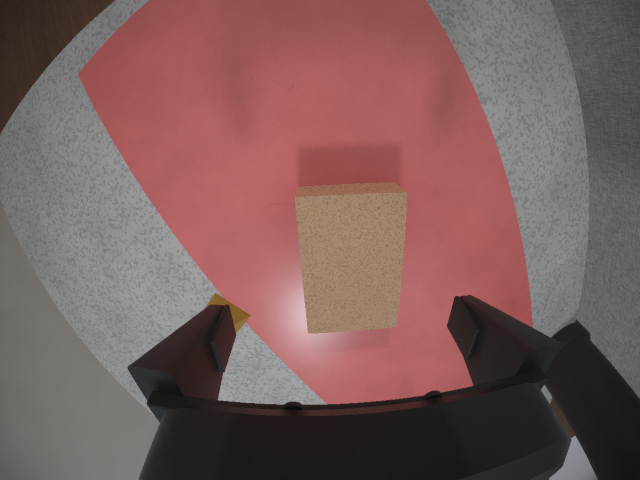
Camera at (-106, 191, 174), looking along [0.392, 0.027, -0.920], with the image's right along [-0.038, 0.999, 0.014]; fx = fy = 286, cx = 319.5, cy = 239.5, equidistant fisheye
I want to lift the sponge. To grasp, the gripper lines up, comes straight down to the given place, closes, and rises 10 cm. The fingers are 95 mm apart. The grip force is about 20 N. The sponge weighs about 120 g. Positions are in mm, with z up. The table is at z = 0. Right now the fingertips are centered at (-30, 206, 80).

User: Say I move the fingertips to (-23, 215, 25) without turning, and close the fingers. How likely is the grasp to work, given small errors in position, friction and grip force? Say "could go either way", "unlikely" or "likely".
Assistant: could go either way
